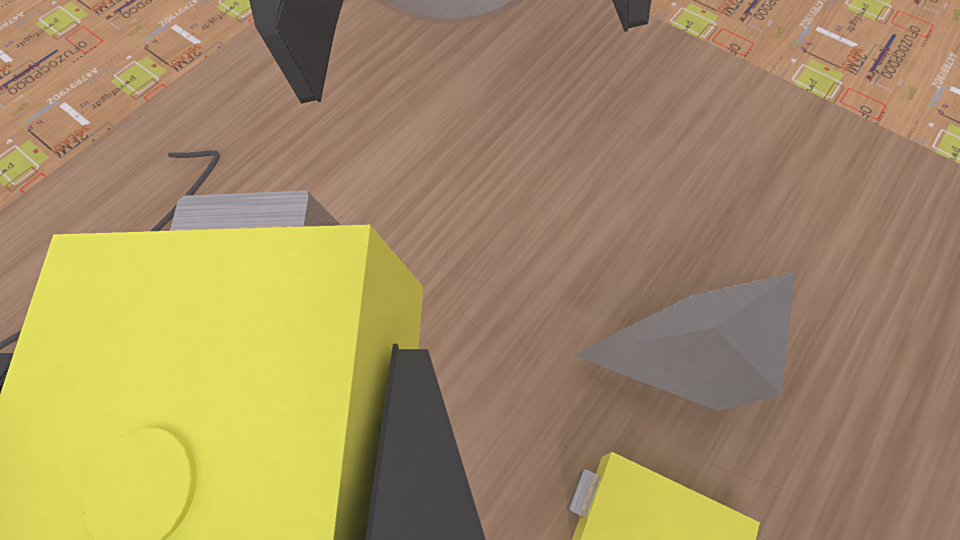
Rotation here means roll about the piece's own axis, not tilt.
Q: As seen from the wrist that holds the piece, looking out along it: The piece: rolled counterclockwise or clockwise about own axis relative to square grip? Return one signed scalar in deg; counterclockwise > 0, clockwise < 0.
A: 8.1
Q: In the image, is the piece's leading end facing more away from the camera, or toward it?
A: away
